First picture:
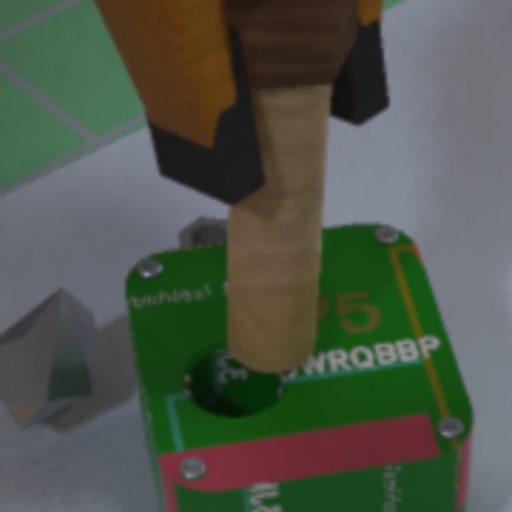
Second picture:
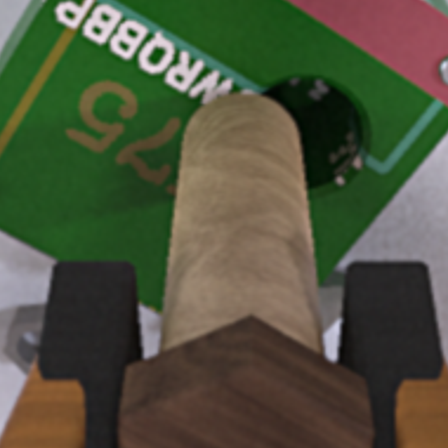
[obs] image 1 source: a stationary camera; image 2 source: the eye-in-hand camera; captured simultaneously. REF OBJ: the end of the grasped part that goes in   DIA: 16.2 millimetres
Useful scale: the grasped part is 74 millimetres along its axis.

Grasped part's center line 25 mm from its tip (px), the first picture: (274, 245)
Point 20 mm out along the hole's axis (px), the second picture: (314, 207)
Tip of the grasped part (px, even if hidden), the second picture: (241, 141)
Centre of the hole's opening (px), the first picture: (235, 378)
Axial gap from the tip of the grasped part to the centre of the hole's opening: 1.9 mm
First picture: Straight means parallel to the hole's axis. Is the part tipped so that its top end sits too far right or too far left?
right
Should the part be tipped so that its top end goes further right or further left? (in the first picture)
left
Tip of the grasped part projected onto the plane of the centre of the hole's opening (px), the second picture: (240, 135)
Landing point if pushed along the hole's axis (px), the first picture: (271, 355)
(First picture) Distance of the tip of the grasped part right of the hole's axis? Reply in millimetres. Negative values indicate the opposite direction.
6.9
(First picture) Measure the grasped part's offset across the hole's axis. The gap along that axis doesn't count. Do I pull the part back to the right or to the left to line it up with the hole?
left
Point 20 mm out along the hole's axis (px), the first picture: (229, 296)
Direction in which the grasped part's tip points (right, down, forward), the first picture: [-0.07, 0.54, 0.84]
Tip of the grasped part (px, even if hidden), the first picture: (271, 348)
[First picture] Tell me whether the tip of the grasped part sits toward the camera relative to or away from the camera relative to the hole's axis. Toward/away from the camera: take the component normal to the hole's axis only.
Away
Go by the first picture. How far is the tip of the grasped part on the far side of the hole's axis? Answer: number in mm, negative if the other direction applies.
5.3
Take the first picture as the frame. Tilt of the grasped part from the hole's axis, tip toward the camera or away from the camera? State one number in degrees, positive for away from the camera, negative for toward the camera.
1.4
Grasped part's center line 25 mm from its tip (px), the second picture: (241, 220)
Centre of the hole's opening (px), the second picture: (302, 139)
